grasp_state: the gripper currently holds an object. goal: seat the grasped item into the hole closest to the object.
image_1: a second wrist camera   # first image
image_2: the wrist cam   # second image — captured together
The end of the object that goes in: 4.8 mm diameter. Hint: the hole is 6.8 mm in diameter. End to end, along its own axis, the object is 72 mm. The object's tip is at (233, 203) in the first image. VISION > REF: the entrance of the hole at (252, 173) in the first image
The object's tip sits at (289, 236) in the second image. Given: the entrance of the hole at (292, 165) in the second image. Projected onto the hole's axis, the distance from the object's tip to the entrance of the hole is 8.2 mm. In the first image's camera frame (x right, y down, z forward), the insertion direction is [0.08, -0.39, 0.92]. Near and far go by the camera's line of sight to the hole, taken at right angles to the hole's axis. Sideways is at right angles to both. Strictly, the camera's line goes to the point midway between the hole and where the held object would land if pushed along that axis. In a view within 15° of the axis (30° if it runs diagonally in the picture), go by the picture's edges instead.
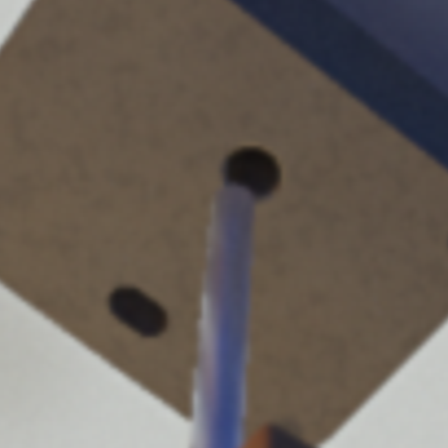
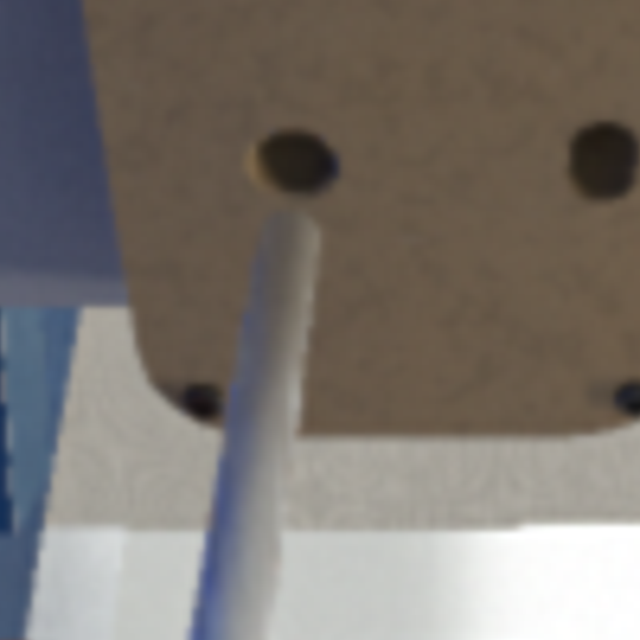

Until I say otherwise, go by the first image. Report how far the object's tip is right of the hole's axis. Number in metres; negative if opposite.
-0.0006
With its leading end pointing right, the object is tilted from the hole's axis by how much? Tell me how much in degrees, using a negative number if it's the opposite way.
-11
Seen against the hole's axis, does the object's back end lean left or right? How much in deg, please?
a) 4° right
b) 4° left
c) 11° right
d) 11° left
c
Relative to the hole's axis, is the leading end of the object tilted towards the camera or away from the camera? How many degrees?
3° towards
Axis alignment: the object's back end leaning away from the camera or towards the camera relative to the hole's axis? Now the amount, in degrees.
3° away
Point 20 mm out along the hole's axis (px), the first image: (215, 254)
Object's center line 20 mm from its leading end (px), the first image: (225, 312)
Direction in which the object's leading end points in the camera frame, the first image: [-0.08, -0.50, 0.86]
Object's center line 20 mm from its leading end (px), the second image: (268, 376)
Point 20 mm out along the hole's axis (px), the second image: (276, 334)
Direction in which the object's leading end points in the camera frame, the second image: [-0.03, -0.42, 0.91]
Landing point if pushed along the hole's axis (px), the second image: (295, 170)
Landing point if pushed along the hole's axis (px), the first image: (247, 172)
